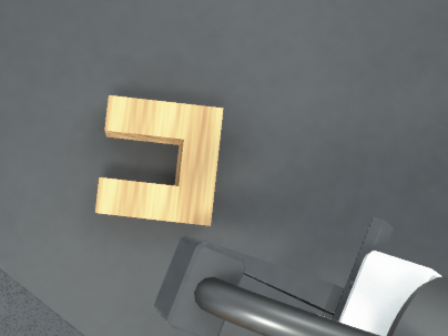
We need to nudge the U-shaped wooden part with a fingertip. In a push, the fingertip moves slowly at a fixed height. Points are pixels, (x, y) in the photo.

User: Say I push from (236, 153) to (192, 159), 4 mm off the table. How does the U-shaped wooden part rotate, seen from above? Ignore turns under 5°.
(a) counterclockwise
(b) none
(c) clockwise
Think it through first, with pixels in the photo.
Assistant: In the photo, it goes mostly left.
The center of mass is at (164, 163).
The push's line passes through the center of mass.
Pushing left, through the center of mass, slides it with almost no turn.
Answer: b
